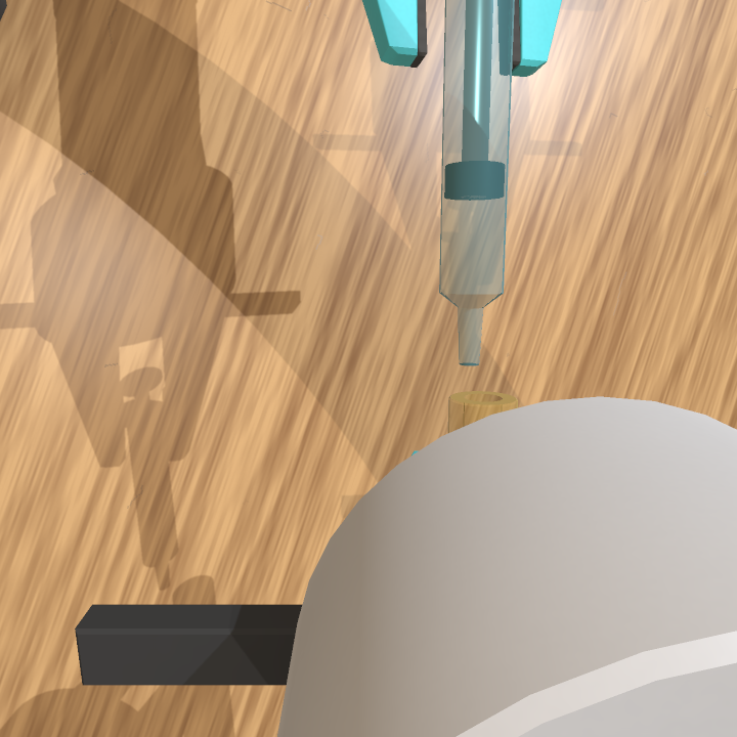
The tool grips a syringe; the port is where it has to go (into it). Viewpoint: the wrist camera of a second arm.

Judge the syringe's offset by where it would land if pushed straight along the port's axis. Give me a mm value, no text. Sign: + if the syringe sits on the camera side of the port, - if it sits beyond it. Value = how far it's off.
10

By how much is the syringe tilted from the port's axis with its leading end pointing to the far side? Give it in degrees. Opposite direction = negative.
0.0

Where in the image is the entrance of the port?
(483, 397)

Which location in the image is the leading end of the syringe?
(469, 364)

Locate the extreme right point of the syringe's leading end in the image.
(479, 364)

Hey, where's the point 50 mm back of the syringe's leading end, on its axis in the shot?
(476, 112)

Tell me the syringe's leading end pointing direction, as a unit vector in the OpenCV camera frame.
[0.00, 0.99, 0.16]

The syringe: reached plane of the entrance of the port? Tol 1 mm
No

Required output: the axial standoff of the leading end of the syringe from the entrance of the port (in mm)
9 mm

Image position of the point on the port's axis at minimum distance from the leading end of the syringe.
(484, 357)

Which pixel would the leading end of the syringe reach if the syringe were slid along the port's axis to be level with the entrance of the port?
(467, 407)

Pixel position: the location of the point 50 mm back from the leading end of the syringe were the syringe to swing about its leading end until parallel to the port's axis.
(476, 112)

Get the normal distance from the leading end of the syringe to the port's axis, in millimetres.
11 mm
